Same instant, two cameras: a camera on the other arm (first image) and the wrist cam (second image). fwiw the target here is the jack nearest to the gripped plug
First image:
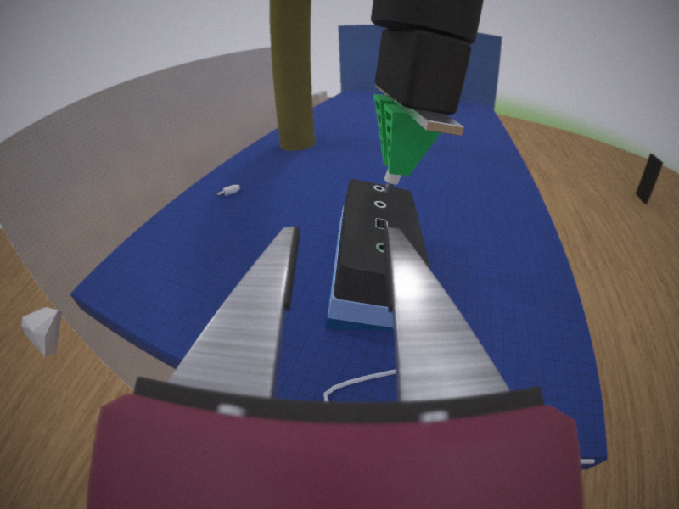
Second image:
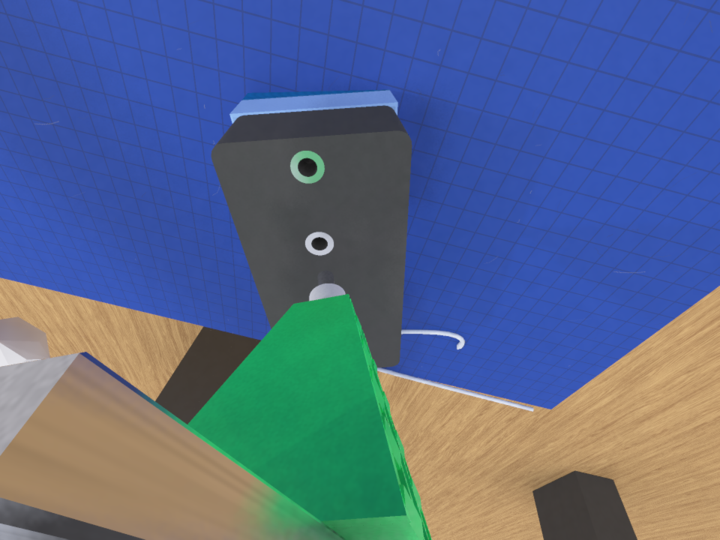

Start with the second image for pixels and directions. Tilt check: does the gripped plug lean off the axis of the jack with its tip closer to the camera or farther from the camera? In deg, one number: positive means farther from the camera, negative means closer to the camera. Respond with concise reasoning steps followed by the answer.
Tip at (325, 275)
10 mm back along its center line: (327, 294)
If it were straight, that would be at (325, 295)
The difference has a component of 0.6 px closer to the camera
At about 2.22 px/mm, that's 0.6 / 2.22 = 0.3 mm
Its rear end leans asin(0.3 / 10) = 2° that way, so its tip points farther from the camera
So: +2
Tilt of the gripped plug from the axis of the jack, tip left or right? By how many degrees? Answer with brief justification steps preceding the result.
Tip at (325, 275)
10 mm back along its center line: (327, 294)
If it were straight, that would be at (325, 295)
The difference has a component of 2.3 px right
At about 3.11 px/mm, that's 2.3 / 3.11 = 0.7 mm
Its rear end leans asin(0.7 / 10) = 4° that way, so its tip points left
So: Left, 4°
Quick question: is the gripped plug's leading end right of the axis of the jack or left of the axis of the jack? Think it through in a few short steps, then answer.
Tip at (325, 275), jack at (319, 243)
Gap along the axis ≈ 14.3 mm
Pushed straight in, it lands at (325, 250)
Its miss has a component of 6.5 px right
Scale that way ≈ 2.67 px/mm
Offset = 6.5 / 2.67 = 2.4 mm
So: Right
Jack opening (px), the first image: (380, 204)
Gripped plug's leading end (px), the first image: (386, 192)
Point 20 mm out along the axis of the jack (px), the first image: (386, 183)
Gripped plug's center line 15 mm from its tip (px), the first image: (392, 176)
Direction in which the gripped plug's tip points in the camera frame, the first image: [-0.24, 0.74, 0.63]
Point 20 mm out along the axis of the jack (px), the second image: (318, 279)
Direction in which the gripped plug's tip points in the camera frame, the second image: [-0.14, -0.62, 0.77]
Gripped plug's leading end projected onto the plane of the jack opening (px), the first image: (382, 206)
